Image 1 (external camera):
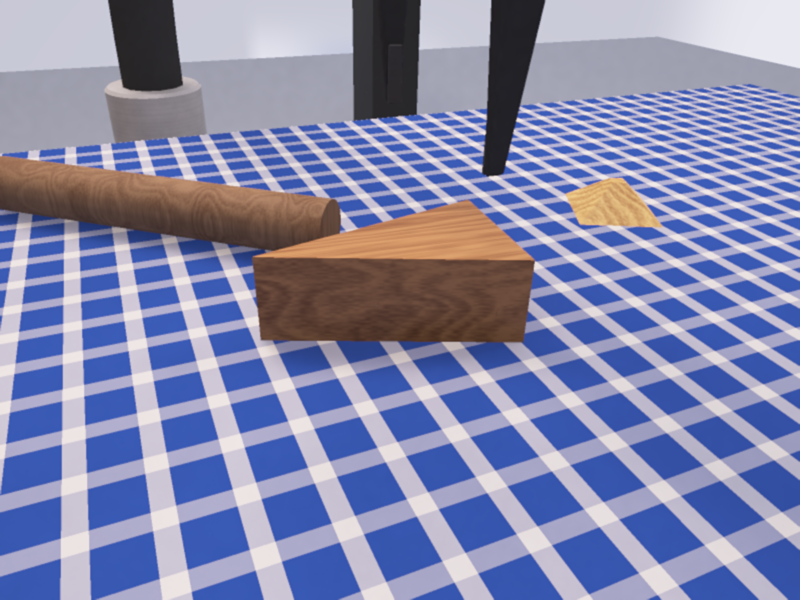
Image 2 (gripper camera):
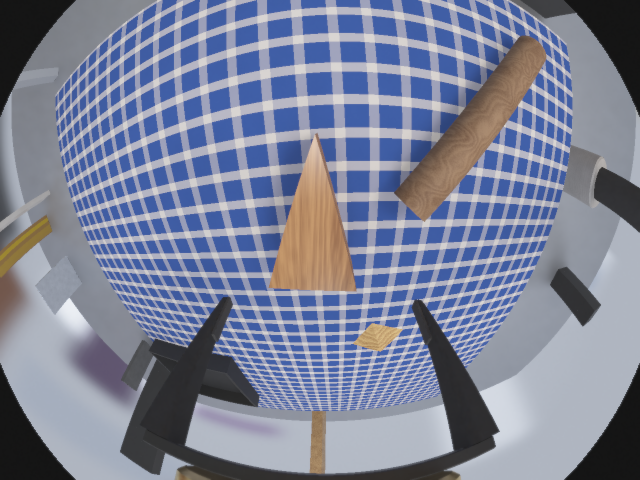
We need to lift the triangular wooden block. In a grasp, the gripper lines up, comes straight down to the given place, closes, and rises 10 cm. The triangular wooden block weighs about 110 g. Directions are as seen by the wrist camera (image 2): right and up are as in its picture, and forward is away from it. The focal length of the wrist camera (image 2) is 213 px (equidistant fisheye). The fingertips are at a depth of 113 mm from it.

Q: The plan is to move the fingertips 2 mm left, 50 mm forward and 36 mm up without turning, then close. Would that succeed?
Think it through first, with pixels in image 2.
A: Open fingertips: [253, 238] and [386, 240]
Their height above the table: 26 mm
Way in: clear.
The fingers overlap it by 17 mm from their tips.
Width at the pads: 50 mm
Once gripped, the pads press on it about 15° from head-on.
Weight: about 110 g
Center of mass: [314, 235], 1 mm horizontally from the middle of where it's gripped
The pads can hold that.
Answer: Yes.
